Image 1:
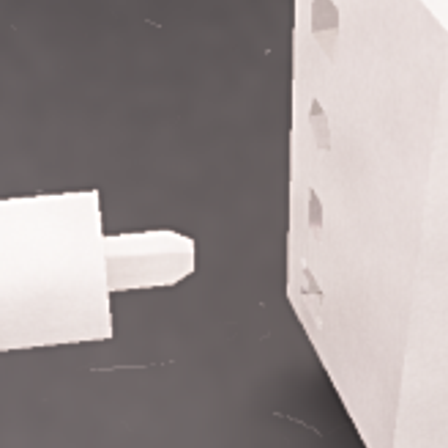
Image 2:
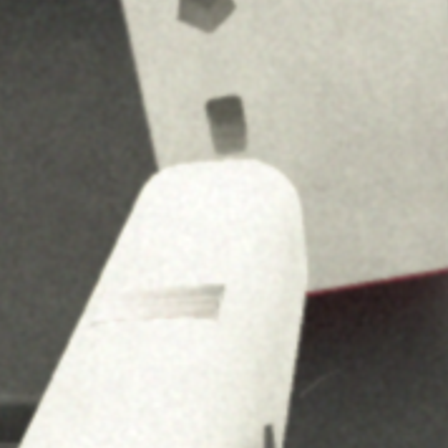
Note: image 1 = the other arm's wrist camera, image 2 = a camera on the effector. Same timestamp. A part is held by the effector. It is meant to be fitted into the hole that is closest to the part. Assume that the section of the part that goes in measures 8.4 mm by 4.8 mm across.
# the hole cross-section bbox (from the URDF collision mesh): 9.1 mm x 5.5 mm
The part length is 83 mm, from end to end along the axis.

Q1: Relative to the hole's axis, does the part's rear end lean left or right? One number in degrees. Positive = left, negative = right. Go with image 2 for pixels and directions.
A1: 10
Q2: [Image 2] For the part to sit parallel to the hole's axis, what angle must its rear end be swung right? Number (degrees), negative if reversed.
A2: 10
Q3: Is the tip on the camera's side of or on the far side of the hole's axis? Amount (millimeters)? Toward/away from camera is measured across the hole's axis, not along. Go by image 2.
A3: 1.8 mm to the far side
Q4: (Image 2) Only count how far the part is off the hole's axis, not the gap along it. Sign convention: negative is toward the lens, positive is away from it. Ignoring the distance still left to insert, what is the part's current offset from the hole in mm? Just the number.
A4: 1.8
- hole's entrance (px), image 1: [315, 216]
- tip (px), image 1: [192, 255]
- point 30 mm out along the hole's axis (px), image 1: [138, 260]
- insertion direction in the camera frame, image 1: [0.94, -0.24, 0.23]
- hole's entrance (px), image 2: [227, 125]
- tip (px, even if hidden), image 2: [237, 194]
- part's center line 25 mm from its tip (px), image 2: [209, 285]
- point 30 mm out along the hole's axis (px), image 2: [238, 210]
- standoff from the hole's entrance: 21.1 mm
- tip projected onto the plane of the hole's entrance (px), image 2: [230, 136]
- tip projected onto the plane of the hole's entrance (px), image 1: [315, 224]
